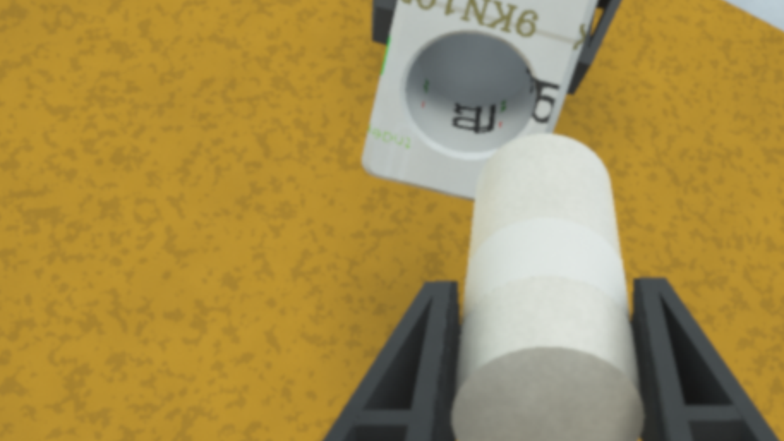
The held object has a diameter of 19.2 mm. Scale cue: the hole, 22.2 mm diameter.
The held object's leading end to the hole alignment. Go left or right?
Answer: left
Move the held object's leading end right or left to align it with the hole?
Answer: left
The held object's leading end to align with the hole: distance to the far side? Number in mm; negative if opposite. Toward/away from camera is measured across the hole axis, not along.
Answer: -1.3
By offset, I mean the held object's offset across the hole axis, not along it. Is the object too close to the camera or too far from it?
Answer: Too far
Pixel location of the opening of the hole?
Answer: x=470, y=97
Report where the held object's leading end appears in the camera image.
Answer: x=543, y=190
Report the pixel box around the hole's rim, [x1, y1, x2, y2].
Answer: [404, 35, 535, 154]
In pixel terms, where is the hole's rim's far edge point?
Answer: x=468, y=155
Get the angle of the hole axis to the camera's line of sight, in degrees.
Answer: 24 deg
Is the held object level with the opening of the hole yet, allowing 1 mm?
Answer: no
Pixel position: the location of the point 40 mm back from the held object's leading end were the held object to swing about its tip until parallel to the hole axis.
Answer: x=549, y=379
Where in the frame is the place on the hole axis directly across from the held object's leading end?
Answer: x=459, y=178
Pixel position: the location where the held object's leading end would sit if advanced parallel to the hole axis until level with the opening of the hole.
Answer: x=541, y=108
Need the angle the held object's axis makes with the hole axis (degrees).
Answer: 1 deg
